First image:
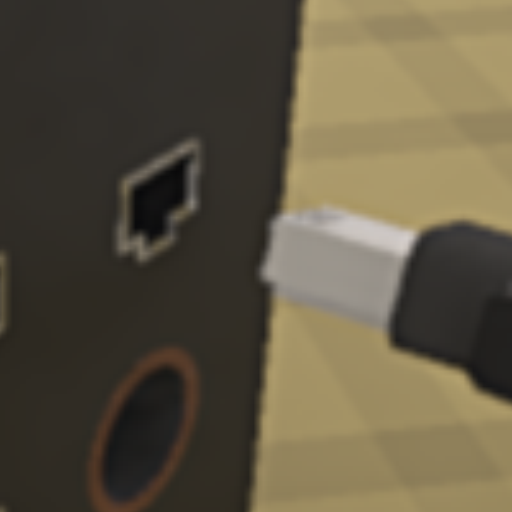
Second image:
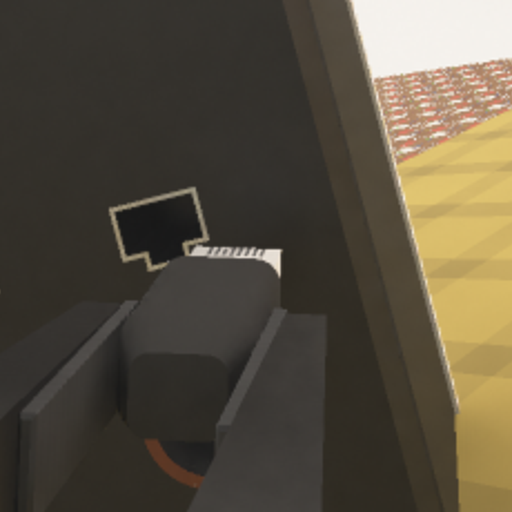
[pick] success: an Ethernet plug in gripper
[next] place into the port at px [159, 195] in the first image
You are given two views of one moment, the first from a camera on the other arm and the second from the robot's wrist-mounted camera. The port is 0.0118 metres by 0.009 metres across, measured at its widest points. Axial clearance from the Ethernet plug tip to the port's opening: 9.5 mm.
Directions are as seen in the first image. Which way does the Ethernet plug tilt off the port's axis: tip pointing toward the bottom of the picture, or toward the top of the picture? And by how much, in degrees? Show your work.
Tip at (293, 241)
20 mm back along its center line: (470, 296)
If it were straight, that would be at (466, 300)
The difference has a component of 4.7 px toward the top of the picture
At about 10.2 px/mm, that's 4.7 / 10.2 = 0.5 mm
Its tail end leans asin(0.5 / 20) = 1° that way, so its tip points toward the bottom of the picture
Answer: 1° down
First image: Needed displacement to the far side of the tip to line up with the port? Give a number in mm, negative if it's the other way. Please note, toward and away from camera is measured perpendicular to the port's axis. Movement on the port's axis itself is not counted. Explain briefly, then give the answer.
The first image: tip at (293, 241), port at (159, 195)
The second image: tip at (237, 271), port at (158, 224)
Let g be the gap along the axis, d the offset away from the first image's camera, and s the offset downward in the first image
s ≈ 0.0 mm
In the first image it looks 15.1 mm out along the axis: 0.87 g + 0.5 d = 15.1
In the second image it looks 12.2 mm across the axis (right is positive): 0.89 d + 0.46 s = 12.2
Solving: g = 9.5 mm, d = 13.7 mm
Answer: -13.7
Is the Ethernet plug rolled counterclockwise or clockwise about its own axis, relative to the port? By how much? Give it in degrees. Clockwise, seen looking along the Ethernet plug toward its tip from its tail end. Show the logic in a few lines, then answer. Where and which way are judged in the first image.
Across its tip, its midline runs from (283, 281) to (303, 201)
Matched to the port, that would run from (289, 278) to (297, 204)
So it's rolled about 17° clockwise
Answer: 17° clockwise
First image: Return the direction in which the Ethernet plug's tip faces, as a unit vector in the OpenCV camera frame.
[-0.77, -0.35, 0.53]
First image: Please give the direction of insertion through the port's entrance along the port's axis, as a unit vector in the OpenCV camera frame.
[-0.75, -0.37, 0.55]
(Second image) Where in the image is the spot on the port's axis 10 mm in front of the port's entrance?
(140, 244)
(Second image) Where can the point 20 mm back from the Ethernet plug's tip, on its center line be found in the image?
(213, 322)
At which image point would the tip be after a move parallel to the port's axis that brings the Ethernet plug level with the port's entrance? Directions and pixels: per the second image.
(249, 251)
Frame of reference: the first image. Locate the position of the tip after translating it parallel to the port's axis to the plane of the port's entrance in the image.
(218, 216)
